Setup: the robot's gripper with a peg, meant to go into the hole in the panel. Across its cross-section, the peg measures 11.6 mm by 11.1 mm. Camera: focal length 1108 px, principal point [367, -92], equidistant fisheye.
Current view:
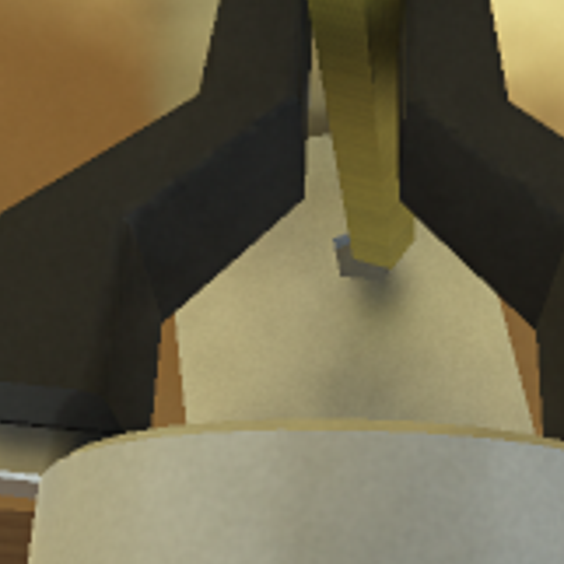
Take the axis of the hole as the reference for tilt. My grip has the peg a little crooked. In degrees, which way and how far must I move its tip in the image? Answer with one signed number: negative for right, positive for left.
3.5°

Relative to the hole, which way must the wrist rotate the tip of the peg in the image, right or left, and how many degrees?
Left, 3.5 degrees

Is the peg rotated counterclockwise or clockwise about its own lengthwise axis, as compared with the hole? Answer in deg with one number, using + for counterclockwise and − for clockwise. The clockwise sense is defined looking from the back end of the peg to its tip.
-10.7

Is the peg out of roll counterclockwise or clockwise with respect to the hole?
Clockwise

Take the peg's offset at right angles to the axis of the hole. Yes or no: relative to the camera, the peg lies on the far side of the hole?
No

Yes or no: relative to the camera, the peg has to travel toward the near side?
No

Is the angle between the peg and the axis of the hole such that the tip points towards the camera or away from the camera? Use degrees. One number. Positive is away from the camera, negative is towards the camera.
3.4

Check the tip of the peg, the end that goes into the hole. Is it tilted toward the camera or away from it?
Away from it
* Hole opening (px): [365, 253]
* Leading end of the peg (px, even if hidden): [381, 241]
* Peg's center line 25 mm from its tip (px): [373, 177]
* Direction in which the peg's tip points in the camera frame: [0.06, 0.66, 0.75]
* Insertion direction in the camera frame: [0.00, 0.71, 0.71]
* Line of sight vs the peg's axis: 24.6°
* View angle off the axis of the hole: 27.2°
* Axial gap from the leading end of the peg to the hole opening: 8.4 mm
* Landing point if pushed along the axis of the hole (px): [380, 262]
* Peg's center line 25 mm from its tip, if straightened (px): [383, 169]
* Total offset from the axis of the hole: 3.4 mm
